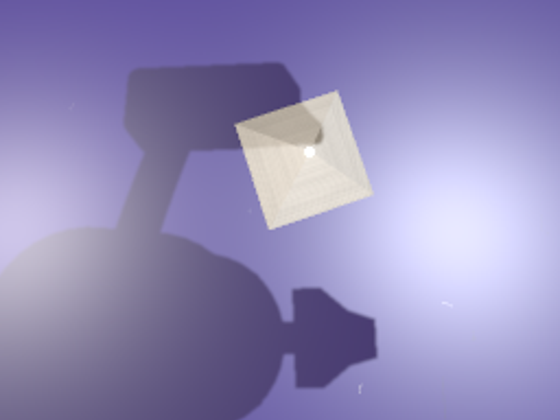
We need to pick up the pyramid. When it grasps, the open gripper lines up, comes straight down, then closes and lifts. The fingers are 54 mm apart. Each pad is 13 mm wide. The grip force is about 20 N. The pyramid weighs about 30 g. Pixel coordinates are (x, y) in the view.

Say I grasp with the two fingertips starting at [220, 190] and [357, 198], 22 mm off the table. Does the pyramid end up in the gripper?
No
